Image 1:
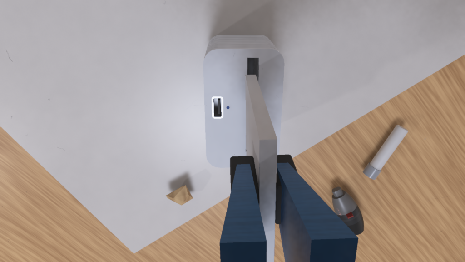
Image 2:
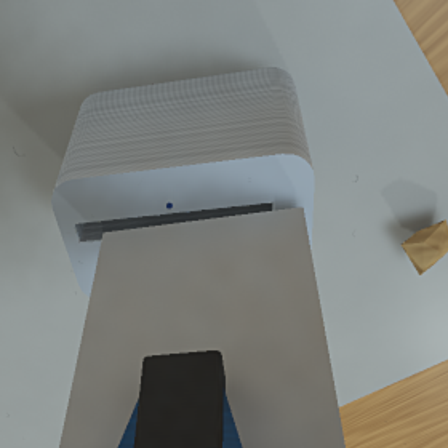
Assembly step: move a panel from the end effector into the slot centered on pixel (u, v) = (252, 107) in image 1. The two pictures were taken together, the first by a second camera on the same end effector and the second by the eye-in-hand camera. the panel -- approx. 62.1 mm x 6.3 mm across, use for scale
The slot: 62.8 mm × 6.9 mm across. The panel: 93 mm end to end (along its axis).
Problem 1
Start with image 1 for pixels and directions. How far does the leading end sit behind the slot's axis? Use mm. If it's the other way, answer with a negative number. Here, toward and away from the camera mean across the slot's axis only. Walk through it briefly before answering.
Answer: Image 1: leading end at (250, 122), slot at (252, 107)
Image 2: leading end at (201, 228), slot at (172, 223)
Let g be the gap along the axis, d the offset away from image 1's camera, and s the offset to the right in image 1
s ≈ -2.8 mm
In image 1 it looks 9.2 mm out along the axis: 0.34 g + 0.94 d + 0.02 s = 9.2
In image 2 it looks 0.7 mm out along the axis: 0.56 g - 0.34 d - 0.75 s = 0.7
Solving: g = 2.9 mm, d = 8.8 mm
Answer: 8.8
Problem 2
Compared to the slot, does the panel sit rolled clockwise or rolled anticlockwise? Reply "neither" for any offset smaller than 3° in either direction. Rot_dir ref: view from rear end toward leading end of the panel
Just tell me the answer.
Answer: neither
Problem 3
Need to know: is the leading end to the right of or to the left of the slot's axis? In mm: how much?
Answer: 2.8 mm left
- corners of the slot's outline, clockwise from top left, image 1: (247, 57), (259, 57), (256, 151), (245, 151)
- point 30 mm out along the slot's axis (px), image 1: (256, 125)
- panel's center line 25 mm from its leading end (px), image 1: (253, 138)
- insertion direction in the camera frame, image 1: [-0.02, -0.39, 0.92]
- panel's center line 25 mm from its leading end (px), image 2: (200, 280)
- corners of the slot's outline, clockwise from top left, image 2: (74, 224), (272, 203), (273, 222), (80, 242)
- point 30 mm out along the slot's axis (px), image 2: (167, 285)
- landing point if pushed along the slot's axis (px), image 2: (201, 223)
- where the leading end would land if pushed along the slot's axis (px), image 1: (250, 120)
